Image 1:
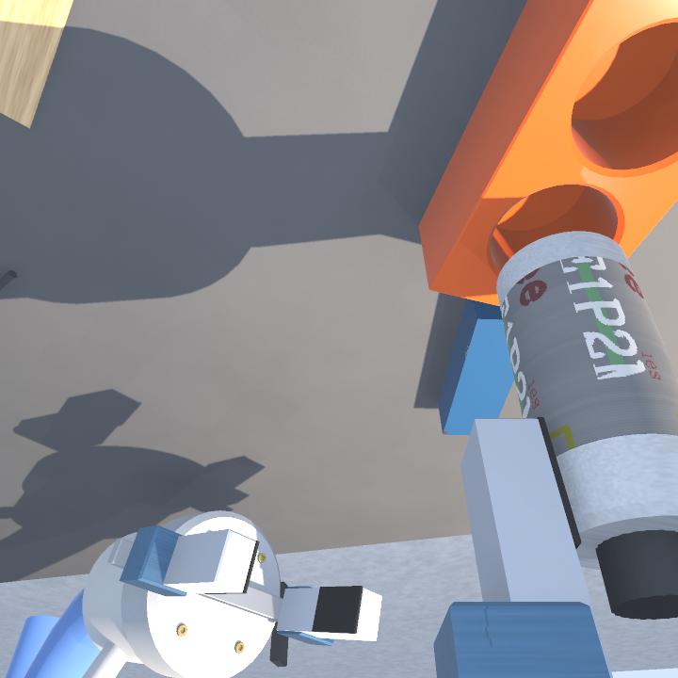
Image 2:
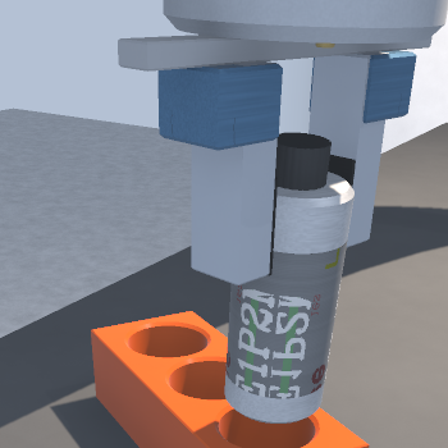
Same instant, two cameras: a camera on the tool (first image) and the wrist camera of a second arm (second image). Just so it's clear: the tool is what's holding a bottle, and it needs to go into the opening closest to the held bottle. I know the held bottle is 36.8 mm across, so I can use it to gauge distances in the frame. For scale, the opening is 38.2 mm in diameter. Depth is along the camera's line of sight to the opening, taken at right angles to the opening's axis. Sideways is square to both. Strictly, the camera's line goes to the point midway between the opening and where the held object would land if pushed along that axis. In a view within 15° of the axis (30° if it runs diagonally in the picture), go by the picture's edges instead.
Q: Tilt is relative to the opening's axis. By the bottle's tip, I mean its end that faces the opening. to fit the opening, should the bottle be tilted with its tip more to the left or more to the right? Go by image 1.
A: left
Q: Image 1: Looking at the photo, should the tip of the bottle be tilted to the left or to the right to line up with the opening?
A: To the left.
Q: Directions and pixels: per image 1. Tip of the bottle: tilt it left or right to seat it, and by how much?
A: Left by 3°
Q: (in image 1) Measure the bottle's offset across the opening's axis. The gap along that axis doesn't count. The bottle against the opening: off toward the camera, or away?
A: away
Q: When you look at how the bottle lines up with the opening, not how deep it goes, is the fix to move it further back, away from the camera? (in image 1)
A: No
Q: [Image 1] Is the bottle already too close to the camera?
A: No
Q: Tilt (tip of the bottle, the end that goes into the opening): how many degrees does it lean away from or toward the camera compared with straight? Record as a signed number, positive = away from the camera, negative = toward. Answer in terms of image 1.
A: -2°
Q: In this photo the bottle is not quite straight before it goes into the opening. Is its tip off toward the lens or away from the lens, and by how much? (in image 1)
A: Toward the lens, 2°
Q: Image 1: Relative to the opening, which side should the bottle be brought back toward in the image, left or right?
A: Right
